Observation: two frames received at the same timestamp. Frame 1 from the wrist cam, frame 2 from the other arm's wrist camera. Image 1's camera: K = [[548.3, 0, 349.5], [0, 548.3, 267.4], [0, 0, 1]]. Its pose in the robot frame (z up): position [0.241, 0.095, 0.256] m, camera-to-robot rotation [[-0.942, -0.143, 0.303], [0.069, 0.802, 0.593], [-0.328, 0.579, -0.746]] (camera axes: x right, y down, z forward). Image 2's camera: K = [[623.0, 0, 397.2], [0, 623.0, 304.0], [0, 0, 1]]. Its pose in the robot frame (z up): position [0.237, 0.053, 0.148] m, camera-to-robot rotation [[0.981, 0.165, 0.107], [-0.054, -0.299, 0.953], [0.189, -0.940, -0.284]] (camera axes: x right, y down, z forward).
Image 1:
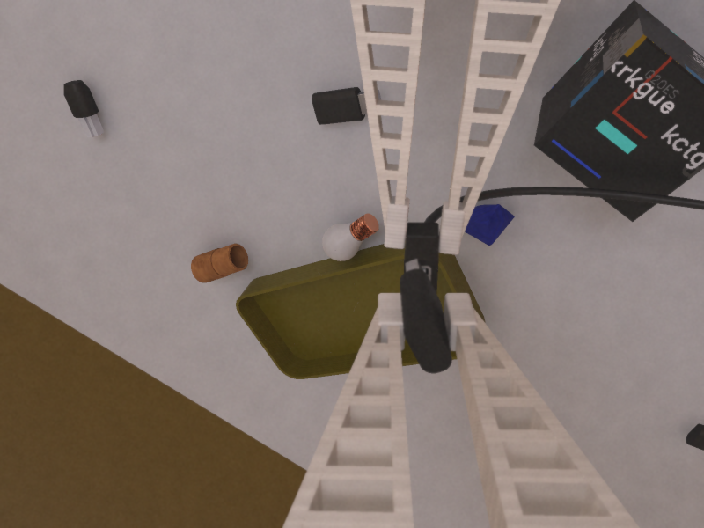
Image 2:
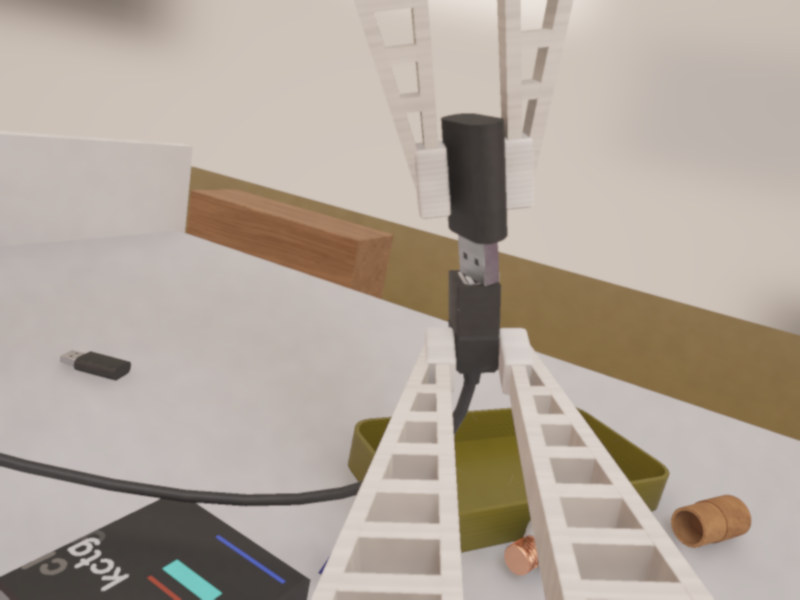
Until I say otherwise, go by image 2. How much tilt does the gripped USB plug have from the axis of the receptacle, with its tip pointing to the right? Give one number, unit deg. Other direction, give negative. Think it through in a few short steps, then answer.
Tip at (479, 277)
30 mm back along its center line: (473, 161)
If it were straight, that would be at (481, 158)
The difference has a component of 8.3 px to the left
At about 4.17 px/mm, that's 8.3 / 4.17 = 2.0 mm
Its tail end leans asin(2.0 / 30) = 4° that way, so its tip points to the right
So: 4
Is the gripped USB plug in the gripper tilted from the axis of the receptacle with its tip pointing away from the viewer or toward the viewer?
Away
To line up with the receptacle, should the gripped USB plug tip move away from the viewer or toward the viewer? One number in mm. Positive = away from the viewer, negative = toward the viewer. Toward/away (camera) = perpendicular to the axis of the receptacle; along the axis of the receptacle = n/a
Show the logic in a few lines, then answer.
Image 2: tip at (479, 277), receptacle at (473, 277)
Image 1: tip at (418, 274), receptacle at (420, 282)
Let g be the gap along the axis, d the offset away from image 2's camera, and s the offset to the right in image 2
s ≈ 1.5 mm
In image 2 it looks 0.1 mm out along the axis: 0.97 g + 0.24 d = 0.1
In image 1 it looks -2.4 mm out along the axis: 0.64 g + 0.76 d - 0.12 s = -2.4
Solving: g = 1.0 mm, d = -3.8 mm
So: 3.8
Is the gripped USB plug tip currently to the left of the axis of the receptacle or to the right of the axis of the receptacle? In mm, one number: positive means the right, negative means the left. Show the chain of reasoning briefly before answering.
Tip at (479, 277), receptacle at (473, 277)
Gap along the axis ≈ 1.1 mm
Pushed straight in, it lands at (479, 281)
Its miss has a component of 5.8 px to the right
Scale that way ≈ 3.84 px/mm
Offset = 5.8 / 3.84 = 1.5 mm
So: 1.5
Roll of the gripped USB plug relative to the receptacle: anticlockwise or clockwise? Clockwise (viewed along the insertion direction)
Anticlockwise
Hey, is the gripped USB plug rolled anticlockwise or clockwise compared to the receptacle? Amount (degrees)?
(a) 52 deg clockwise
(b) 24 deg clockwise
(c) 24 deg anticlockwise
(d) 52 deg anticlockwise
c
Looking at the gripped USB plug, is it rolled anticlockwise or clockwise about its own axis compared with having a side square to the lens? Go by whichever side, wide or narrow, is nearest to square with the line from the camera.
Anticlockwise
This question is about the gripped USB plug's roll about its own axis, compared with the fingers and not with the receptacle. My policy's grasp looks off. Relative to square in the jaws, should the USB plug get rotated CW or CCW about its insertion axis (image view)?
CW
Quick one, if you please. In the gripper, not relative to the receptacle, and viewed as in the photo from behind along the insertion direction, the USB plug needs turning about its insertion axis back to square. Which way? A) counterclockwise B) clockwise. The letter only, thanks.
B
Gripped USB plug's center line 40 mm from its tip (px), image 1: (428, 347)
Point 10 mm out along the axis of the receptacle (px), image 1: (419, 301)
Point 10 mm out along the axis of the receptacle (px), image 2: (474, 240)
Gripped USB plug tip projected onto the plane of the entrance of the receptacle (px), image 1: (418, 272)
